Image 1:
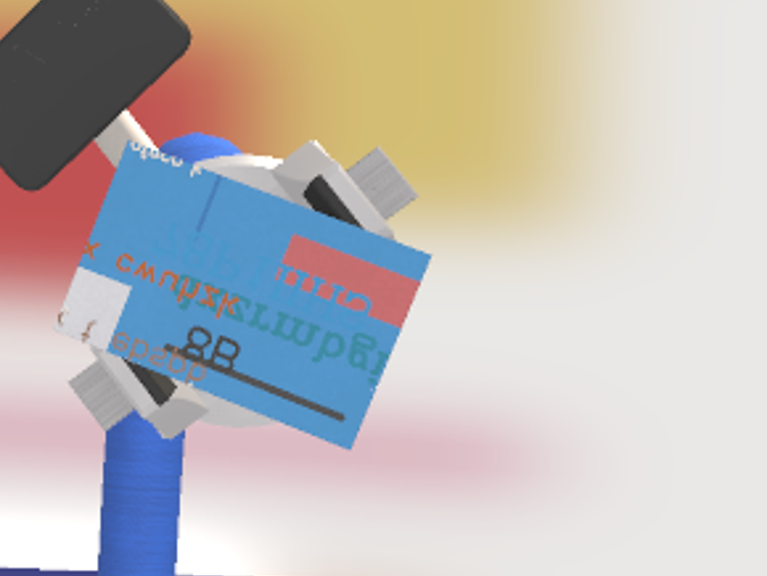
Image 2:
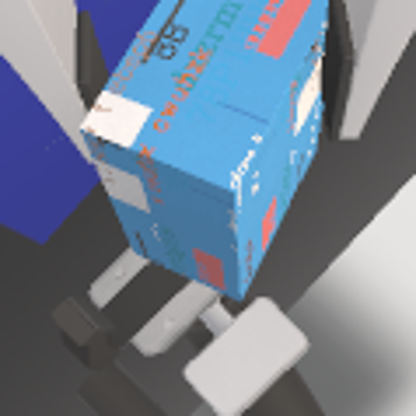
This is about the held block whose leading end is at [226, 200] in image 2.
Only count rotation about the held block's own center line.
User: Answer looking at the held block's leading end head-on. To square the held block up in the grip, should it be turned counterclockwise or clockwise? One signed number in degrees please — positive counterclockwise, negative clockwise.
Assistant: -30.7

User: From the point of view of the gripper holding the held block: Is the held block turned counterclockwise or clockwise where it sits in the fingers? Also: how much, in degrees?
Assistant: clockwise, 30.7°
